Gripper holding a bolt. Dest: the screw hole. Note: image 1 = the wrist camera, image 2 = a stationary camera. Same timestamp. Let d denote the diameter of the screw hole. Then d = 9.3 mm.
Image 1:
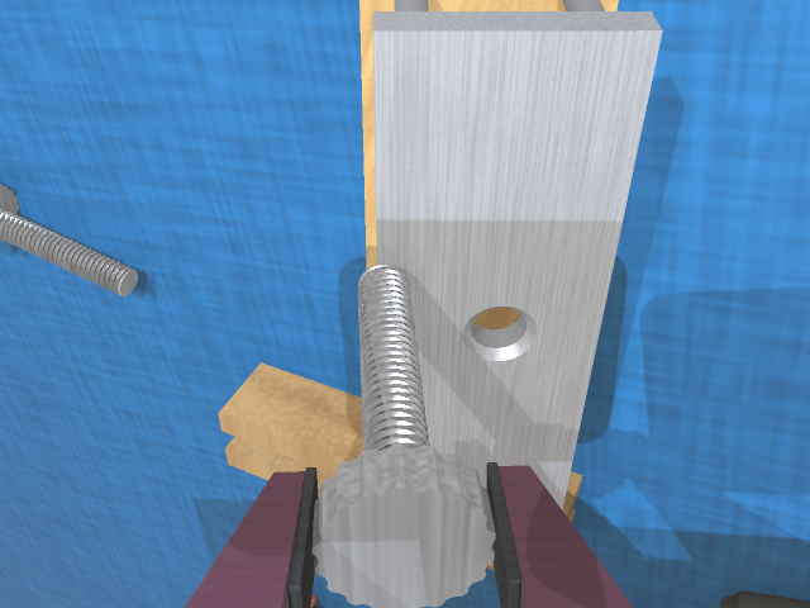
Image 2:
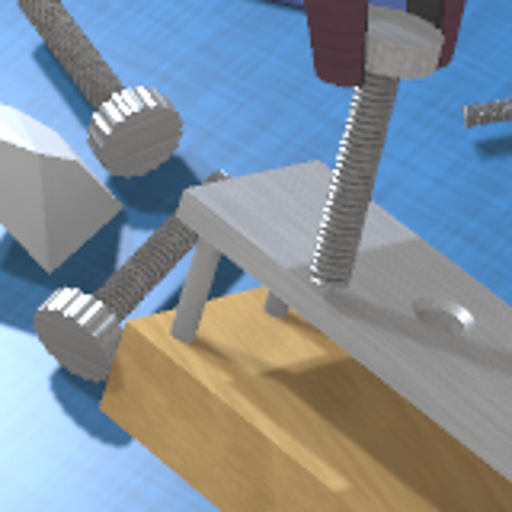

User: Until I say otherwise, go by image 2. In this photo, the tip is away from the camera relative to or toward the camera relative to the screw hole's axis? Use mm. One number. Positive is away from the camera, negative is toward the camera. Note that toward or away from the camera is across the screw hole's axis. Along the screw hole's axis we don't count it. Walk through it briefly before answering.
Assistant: Image 2: tip at (328,280), screw hole at (443,315)
Image 1: tip at (383,284), screw hole at (499,334)
Let g be the gap along the axis, d the offset away from image 2's camera, and s the offset to the right in image 2
s ≈ -22.2 mm
In image 2 it looks -1.0 mm out along the axis: 0.88 g + 0.48 d + 0.01 s = -1.0
In image 1 it looks -16.2 mm across the axis (right is positive): 0.91 d + 0.42 s = -16.2
Solving: g = 3.2 mm, d = -7.6 mm
=> -7.6

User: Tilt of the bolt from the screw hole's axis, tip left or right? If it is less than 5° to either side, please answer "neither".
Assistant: neither

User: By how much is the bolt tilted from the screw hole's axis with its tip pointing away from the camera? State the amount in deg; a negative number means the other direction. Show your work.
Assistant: If it were straight, the bolt would be seen about 61° from end-on
It's seen about 67° from end-on
Its back end leans 67 - 61 = 6° away from the camera, so its tip points toward the camera
=> -6

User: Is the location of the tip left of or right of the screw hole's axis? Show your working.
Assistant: Tip at (328,280), screw hole at (443,315)
Gap along the axis ≈ 3.2 mm
Pushed straight in, it lands at (324,295)
Its miss has a component of 119.3 px left
Scale that way ≈ 5.37 px/mm
Offset = 119.3 / 5.37 = 22.2 mm
=> Left
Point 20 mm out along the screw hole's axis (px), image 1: (513,426)
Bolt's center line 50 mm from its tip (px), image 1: (404,544)
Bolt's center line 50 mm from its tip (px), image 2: (390,31)
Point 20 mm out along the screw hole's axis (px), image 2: (474,225)
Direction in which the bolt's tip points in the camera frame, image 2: [-0.27, 0.87, 0.41]
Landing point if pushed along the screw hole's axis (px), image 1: (383,271)

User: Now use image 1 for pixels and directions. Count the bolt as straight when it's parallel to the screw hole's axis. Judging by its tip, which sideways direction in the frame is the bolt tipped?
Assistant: Left

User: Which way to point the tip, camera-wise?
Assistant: Toward the camera.

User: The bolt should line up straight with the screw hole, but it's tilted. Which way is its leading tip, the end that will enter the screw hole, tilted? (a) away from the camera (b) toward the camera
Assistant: a
